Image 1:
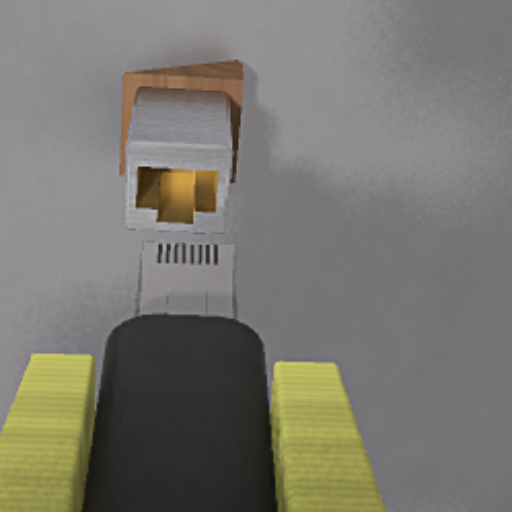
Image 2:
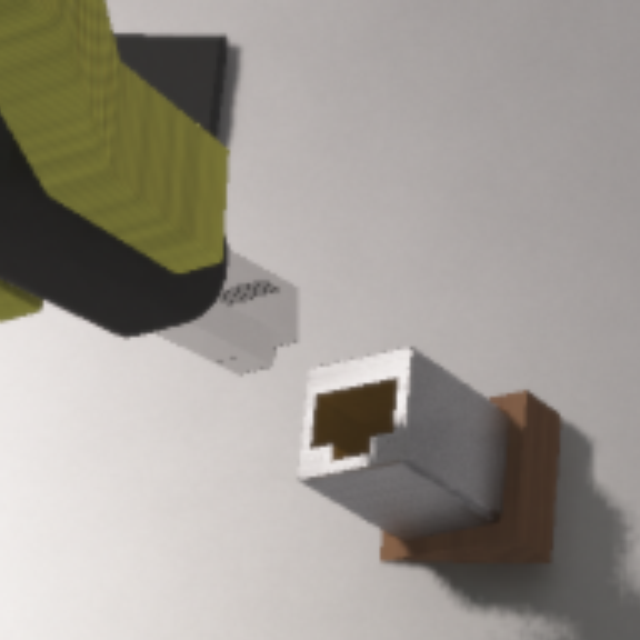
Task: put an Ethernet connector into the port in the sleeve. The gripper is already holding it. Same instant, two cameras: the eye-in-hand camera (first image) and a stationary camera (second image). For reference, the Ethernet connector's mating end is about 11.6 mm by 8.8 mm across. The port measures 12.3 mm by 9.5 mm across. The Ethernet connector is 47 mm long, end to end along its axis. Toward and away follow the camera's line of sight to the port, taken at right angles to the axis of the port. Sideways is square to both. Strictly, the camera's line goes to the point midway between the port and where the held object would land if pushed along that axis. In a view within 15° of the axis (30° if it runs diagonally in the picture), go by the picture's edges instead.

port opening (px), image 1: (177, 189)
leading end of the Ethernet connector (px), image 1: (187, 262)
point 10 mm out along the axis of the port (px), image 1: (174, 227)
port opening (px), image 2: (354, 413)
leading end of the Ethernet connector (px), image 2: (258, 326)
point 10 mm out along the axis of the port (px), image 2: (300, 379)
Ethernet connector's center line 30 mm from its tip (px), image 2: (66, 225)
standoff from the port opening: 20.0 mm
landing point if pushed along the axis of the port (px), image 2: (368, 397)
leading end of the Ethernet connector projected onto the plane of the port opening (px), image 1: (190, 180)

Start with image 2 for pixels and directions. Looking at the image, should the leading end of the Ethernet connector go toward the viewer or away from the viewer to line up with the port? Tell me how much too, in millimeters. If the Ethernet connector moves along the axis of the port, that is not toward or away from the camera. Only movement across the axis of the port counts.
away, 0.5 mm

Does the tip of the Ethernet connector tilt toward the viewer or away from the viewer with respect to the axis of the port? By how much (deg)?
away, 3°

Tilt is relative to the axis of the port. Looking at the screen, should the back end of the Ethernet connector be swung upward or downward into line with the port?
upward

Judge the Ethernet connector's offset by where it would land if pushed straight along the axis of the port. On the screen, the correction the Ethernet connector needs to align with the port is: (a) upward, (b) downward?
(b) downward

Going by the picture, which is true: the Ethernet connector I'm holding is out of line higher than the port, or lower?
higher
